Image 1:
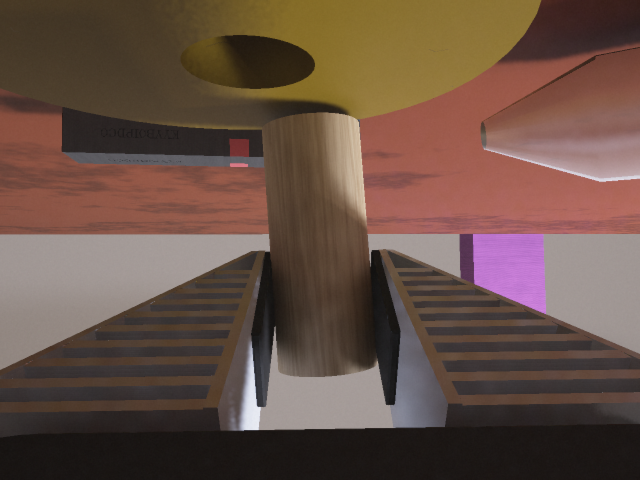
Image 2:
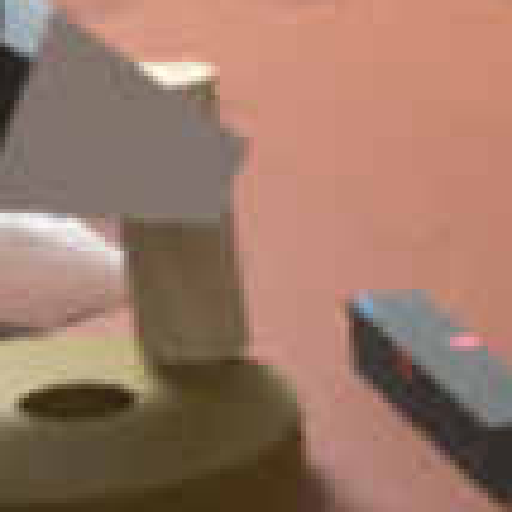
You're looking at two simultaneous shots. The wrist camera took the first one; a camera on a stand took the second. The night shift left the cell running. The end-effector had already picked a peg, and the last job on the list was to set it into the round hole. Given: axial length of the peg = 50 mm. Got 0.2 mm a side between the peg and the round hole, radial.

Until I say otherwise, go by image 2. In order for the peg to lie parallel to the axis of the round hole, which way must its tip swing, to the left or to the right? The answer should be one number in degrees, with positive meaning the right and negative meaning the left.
-1.3
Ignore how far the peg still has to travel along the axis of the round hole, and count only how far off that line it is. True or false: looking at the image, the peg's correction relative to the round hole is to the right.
False
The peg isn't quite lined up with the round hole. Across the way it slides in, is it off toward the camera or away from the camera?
away
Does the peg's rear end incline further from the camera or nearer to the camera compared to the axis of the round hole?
further
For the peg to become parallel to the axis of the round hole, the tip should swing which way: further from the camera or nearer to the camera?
further
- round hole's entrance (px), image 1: (249, 65)
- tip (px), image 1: (310, 127)
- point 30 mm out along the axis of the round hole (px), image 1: (249, 254)
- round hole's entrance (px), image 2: (77, 401)
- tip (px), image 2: (193, 346)
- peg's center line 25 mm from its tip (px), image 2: (175, 213)
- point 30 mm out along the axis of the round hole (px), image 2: (55, 239)
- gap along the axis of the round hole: 2.5 mm
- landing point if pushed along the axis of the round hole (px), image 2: (195, 359)
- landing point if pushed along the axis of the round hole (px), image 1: (310, 116)
